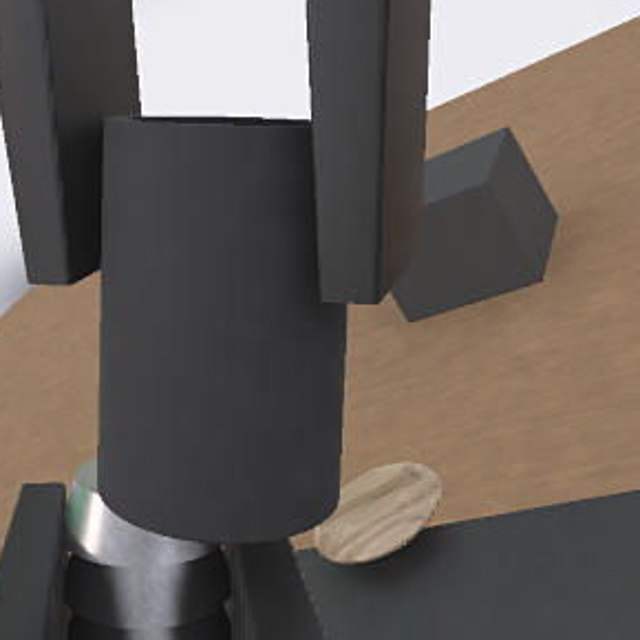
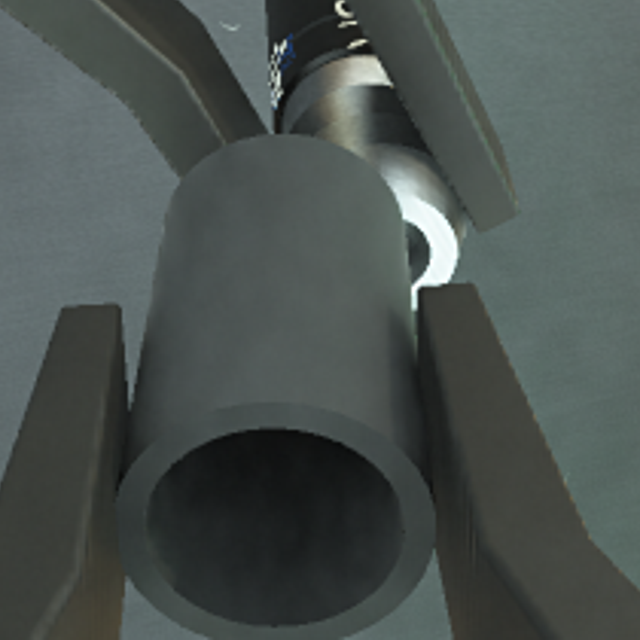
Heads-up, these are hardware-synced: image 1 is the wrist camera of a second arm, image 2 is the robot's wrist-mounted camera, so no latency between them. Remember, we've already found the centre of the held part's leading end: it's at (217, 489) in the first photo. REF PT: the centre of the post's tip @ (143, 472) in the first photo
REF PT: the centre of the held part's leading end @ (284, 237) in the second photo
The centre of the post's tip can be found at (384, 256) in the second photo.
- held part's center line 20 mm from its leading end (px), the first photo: (223, 279)
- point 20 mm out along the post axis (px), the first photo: (137, 276)
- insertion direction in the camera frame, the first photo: [0.03, 1.00, 0.07]
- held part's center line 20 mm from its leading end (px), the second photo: (279, 386)
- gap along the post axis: 0.8 mm
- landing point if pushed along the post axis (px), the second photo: (283, 232)
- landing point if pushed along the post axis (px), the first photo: (217, 498)
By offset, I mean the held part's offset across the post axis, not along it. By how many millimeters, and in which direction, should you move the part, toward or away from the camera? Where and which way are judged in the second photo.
4.1 mm away from the camera
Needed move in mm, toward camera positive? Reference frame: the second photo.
-4.1 mm
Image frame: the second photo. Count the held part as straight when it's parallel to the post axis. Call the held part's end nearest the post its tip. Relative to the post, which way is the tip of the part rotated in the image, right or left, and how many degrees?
Right, 3 degrees
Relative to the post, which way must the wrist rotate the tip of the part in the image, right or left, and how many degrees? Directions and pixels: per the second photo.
Left, 3 degrees
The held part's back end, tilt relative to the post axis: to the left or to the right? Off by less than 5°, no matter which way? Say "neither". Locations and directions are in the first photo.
neither
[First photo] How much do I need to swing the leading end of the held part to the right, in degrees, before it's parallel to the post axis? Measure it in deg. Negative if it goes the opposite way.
3
